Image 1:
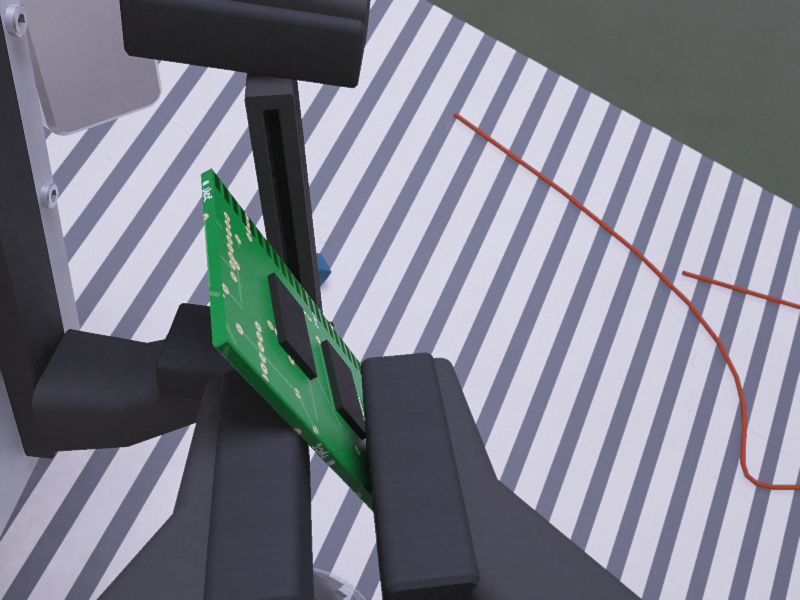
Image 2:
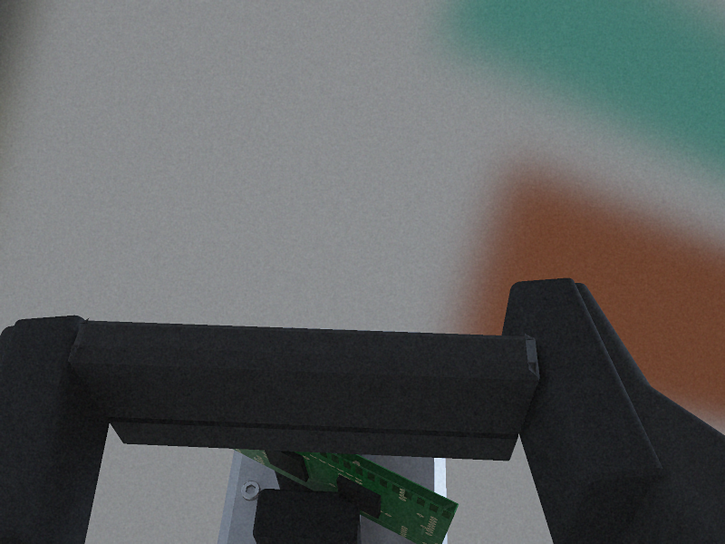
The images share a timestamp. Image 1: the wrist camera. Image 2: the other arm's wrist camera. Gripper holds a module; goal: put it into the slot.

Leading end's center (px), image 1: (305, 299)
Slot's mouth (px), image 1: (292, 272)
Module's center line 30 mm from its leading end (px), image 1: (341, 461)
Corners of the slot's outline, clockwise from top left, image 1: (262, 113), (278, 112), (314, 390), (303, 391)
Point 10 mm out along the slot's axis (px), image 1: (293, 317)
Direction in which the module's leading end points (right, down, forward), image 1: [-0.23, -0.63, 0.74]
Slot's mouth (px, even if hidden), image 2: (315, 432)
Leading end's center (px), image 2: (298, 430)
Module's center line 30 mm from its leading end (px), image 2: (313, 483)
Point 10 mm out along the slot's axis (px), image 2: (320, 461)
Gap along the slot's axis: 2.9 mm
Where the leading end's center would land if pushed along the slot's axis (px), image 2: (296, 421)
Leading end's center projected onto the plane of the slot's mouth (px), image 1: (305, 286)

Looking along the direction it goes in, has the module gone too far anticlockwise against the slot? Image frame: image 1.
Yes

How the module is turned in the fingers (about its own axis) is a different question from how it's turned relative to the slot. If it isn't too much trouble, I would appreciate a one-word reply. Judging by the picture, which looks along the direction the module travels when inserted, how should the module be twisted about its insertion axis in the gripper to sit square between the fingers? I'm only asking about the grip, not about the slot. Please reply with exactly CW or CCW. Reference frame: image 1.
CW

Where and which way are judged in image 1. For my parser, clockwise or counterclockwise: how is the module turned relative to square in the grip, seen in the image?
counterclockwise

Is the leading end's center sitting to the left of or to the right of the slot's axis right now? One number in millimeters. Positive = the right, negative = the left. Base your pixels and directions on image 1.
1.8

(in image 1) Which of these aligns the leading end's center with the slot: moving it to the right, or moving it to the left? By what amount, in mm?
Left, 1.8 mm

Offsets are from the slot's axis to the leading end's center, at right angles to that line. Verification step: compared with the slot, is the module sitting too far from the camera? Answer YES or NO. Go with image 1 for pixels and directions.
YES

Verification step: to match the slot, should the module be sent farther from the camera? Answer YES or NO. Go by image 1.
NO

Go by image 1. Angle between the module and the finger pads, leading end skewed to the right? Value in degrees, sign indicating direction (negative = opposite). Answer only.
-7

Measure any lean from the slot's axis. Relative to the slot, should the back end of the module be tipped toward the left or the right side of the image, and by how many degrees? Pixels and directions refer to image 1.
Toward the left side, 7 degrees

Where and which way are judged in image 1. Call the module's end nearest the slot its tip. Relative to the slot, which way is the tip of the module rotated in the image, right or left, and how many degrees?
Left, 7 degrees
